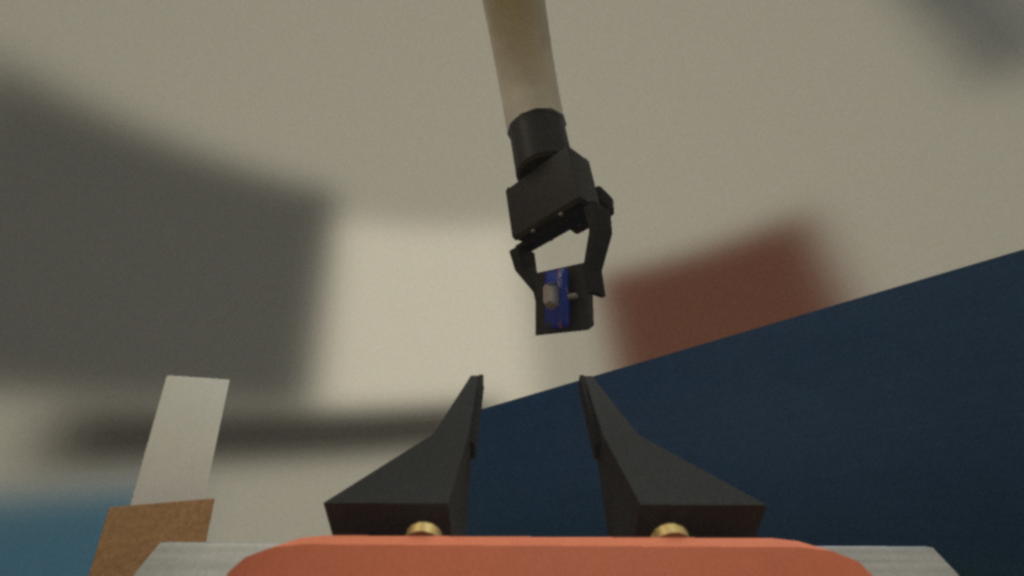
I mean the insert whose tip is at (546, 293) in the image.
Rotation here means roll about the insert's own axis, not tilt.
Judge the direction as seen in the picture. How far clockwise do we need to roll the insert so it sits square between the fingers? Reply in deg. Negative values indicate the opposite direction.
-11
